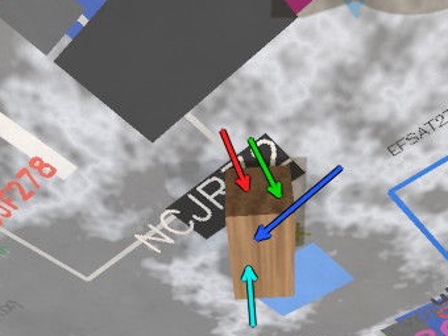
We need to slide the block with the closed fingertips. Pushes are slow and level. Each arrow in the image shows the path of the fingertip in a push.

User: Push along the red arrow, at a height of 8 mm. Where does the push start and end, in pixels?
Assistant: From (222, 131) to (246, 188)

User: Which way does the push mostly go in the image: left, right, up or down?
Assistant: down

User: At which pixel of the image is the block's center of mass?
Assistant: (261, 235)

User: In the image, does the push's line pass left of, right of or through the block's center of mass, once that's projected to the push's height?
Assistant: Through it

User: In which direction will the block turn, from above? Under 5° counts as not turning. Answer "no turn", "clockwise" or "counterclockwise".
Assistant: no turn
